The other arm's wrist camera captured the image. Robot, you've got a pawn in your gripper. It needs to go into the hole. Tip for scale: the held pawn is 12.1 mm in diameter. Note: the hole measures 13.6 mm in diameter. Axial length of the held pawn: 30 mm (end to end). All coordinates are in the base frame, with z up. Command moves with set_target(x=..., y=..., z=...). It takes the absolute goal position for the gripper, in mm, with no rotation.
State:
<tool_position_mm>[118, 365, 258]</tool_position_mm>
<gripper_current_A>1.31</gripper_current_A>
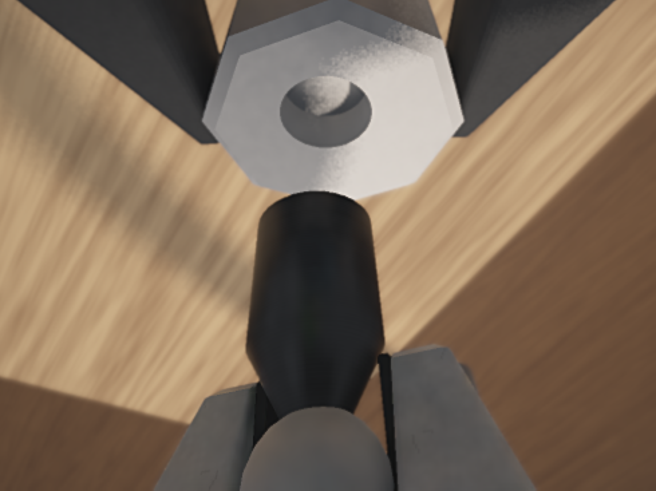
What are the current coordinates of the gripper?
[118, 365, 258]
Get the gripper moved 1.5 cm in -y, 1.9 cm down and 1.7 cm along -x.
set_target(x=101, y=350, z=239)
